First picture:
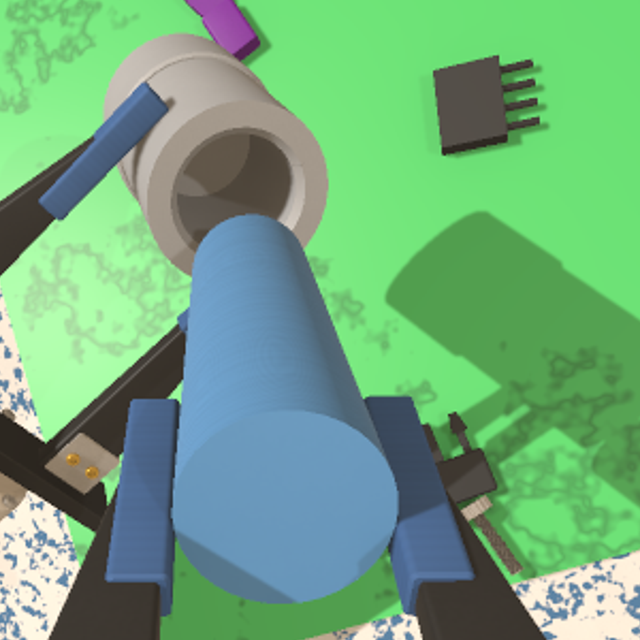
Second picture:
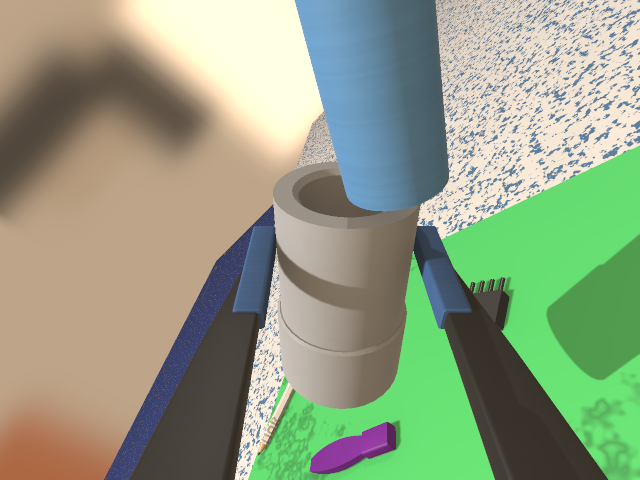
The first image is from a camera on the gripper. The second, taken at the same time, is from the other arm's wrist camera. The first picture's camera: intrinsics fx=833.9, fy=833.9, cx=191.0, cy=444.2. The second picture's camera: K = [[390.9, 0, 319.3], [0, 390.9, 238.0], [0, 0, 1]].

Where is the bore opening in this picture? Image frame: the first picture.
[238, 198]

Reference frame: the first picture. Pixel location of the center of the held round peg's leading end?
[249, 272]

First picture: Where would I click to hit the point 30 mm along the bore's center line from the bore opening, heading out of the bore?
[273, 245]

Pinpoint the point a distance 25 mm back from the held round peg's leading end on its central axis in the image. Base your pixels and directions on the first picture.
[254, 302]

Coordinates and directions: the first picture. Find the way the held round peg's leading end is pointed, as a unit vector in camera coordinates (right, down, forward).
[0.02, -0.45, 0.89]

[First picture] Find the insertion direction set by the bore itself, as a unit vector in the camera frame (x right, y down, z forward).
[-0.20, -0.57, 0.80]

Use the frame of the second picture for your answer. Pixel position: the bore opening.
[346, 189]

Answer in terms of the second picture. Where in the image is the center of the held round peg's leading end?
[395, 181]

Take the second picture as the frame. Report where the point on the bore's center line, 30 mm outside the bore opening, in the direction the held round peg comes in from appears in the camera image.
[350, 88]

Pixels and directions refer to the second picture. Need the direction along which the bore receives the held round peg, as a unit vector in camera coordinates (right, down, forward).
[0.00, 0.83, 0.55]

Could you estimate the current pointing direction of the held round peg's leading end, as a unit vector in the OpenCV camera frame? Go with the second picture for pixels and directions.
[0.26, 0.77, 0.58]

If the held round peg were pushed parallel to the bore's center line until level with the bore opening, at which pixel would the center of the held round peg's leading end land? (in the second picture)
[392, 205]

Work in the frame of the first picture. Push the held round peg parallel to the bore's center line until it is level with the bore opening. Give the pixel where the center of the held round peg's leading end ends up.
[242, 260]

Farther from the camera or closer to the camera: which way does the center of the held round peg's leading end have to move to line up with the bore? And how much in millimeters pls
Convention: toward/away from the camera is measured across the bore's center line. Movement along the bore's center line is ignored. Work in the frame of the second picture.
8 mm farther

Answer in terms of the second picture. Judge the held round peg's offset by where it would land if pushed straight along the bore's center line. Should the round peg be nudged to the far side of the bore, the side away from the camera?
Yes

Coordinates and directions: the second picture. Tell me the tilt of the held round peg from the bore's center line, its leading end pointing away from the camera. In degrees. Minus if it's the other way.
5.7

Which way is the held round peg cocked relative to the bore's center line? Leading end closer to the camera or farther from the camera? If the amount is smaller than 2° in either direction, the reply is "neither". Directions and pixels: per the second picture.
farther

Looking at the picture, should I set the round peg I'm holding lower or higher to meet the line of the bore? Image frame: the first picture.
higher

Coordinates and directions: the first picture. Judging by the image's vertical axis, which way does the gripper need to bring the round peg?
Up
